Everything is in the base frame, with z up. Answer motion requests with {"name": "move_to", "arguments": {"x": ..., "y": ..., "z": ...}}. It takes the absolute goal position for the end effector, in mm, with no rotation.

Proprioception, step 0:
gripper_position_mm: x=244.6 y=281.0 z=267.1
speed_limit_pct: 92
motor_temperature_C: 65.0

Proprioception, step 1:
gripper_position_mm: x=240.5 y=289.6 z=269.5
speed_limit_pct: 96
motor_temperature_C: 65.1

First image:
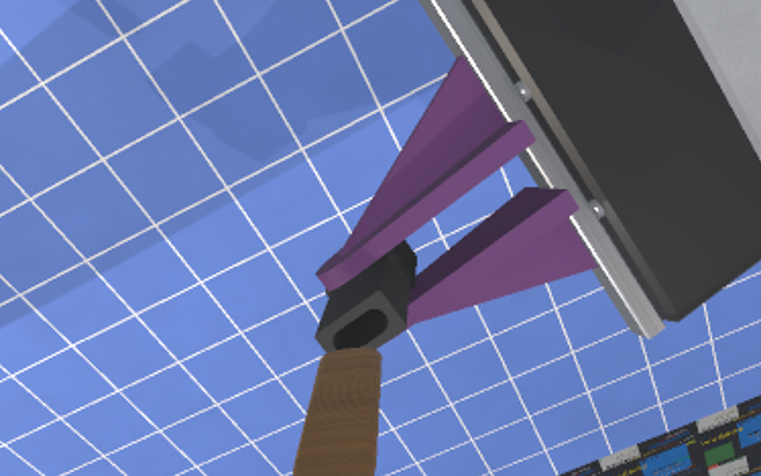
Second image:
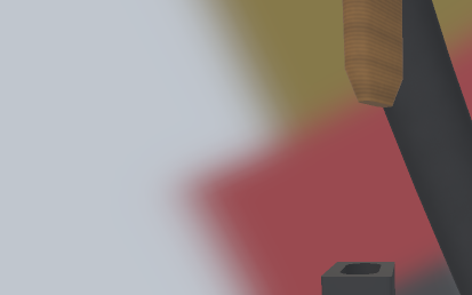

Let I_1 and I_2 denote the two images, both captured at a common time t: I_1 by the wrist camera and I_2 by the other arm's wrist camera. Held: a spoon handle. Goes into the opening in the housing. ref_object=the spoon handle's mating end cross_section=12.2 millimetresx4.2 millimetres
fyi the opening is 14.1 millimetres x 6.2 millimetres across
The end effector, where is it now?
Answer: x=240.5 y=289.6 z=269.5
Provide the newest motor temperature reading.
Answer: 65.1 C
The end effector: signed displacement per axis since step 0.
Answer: x=-4.1 y=8.6 z=2.4
